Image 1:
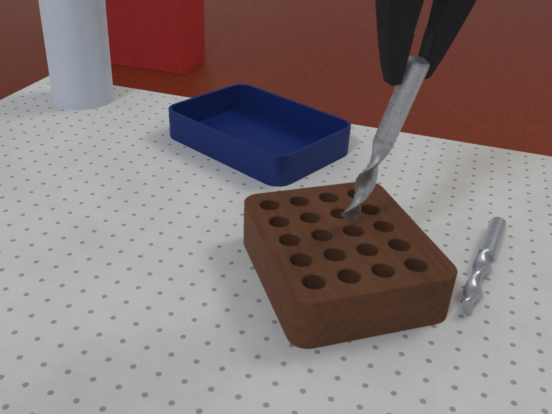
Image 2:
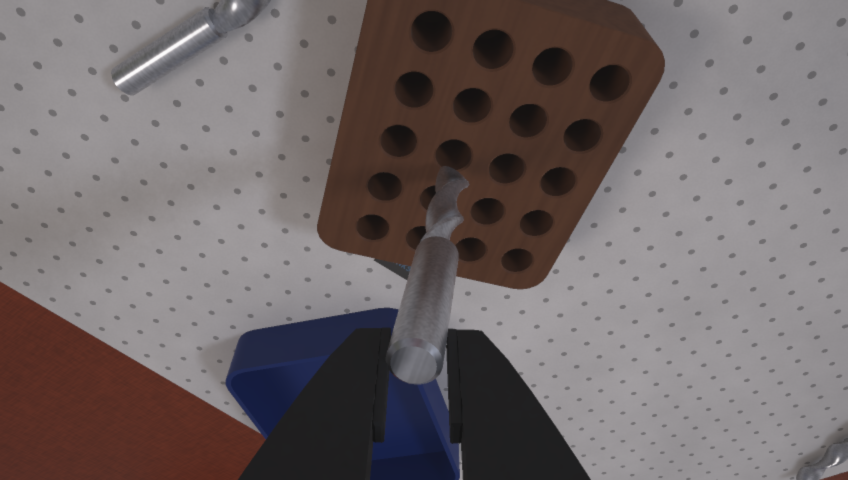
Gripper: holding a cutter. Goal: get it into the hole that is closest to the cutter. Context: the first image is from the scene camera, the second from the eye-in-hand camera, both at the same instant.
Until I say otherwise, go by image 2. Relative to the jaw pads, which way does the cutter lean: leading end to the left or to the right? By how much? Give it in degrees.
6.7 degrees right
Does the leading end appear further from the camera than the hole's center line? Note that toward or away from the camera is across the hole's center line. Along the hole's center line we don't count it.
yes
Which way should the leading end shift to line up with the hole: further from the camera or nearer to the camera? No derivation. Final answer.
nearer
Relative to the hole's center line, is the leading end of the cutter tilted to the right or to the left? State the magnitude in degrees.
5.4 degrees right
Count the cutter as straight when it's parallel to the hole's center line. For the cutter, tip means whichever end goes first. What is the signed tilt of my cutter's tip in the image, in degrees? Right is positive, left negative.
5.4°
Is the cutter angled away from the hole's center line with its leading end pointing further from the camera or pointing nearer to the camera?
further
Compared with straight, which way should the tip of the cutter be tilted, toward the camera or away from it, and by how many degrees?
Toward the camera, 13.4°
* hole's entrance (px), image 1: (353, 230)
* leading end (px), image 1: (350, 217)
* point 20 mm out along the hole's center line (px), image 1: (357, 199)
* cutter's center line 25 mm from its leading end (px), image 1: (365, 182)
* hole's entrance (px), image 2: (453, 156)
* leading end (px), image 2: (453, 177)
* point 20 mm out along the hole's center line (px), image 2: (455, 190)
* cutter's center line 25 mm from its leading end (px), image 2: (447, 207)
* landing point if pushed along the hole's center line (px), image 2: (453, 166)
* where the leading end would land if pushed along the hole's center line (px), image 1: (348, 226)
